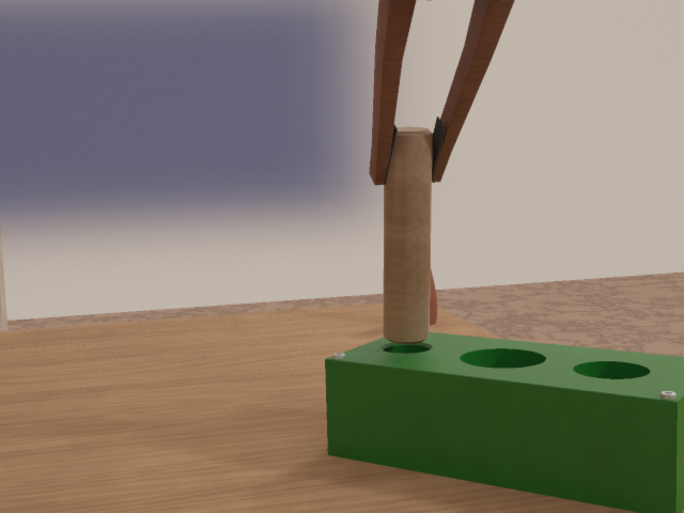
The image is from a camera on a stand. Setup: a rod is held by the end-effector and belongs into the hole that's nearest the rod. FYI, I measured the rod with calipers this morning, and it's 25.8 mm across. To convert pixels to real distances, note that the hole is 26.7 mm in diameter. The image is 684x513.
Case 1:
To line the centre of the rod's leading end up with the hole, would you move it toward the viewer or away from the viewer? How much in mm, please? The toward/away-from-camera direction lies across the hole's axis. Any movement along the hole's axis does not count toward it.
Hard to tell from this view: somewhere between 4.0 mm toward and 8.0 mm away. A closer look or another angle would help.
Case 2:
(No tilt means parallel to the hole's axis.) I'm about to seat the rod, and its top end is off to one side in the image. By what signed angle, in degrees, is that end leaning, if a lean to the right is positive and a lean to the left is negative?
1.7°
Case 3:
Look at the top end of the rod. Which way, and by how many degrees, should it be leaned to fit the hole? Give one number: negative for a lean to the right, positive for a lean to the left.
+1.7°
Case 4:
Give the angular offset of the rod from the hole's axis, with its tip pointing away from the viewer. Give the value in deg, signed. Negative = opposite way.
6.2
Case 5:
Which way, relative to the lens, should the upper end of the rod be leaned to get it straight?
Away from the lens
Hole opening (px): (406, 347)
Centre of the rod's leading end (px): (406, 338)
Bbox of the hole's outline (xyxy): [382, 342, 430, 352]
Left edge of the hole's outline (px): (382, 347)
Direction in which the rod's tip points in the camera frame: [0.00, 0.97, 0.24]
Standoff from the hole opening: 5.3 mm
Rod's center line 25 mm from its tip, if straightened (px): (405, 294)
